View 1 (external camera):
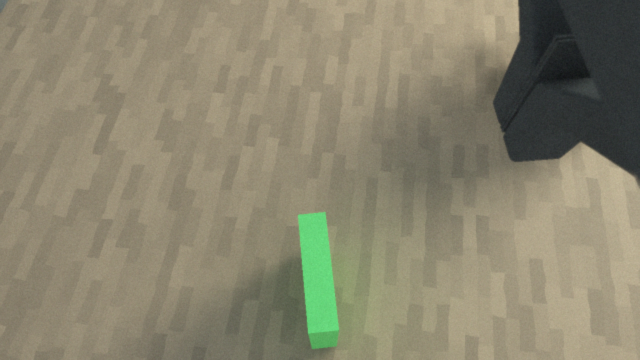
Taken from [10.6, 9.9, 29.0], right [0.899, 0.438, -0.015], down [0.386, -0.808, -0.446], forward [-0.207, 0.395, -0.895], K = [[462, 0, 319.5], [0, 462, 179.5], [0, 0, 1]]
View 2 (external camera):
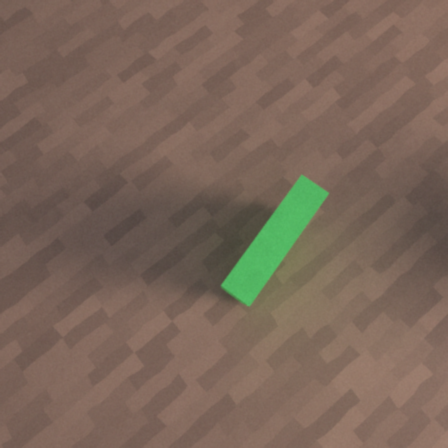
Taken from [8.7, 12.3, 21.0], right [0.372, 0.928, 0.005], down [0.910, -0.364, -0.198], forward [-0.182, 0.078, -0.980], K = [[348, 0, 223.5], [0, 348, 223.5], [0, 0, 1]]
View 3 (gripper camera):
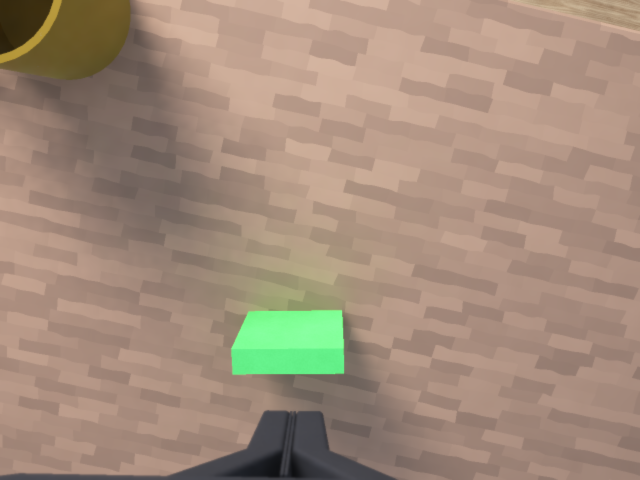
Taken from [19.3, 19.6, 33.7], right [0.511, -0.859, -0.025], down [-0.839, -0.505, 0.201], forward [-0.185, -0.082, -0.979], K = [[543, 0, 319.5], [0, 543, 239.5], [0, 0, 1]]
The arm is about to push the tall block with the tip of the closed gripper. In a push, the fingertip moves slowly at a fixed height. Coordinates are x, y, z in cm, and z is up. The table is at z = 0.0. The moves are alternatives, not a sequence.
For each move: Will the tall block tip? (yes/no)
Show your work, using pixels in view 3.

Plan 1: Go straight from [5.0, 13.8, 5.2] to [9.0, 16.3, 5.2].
Center of mass: [292, 339]
Path: [291, 401] to [289, 322]
The push is 5.2 cm up, and the edge of the base is 0.7 cm past the center of mass.
Tipping takes table friction over about 0.1, and most tables have more.
Answer: yes

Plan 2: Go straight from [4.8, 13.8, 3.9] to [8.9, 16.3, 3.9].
Center of mass: [292, 339]
Path: [291, 392] to [289, 316]
The push is 3.9 cm up, and the edge of the base is 0.7 cm past the center of mass.
Tipping takes table friction over about 0.2, and most tables have more.
Answer: yes

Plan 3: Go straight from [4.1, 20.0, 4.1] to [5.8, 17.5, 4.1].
Center of mass: [292, 339]
Path: [193, 353] to [245, 349]
The push is 4.1 cm up, and the edge of the base is 3.1 cm past the center of mass.
Tipping takes table friction over about 0.8, and most tables have less.
Answer: no
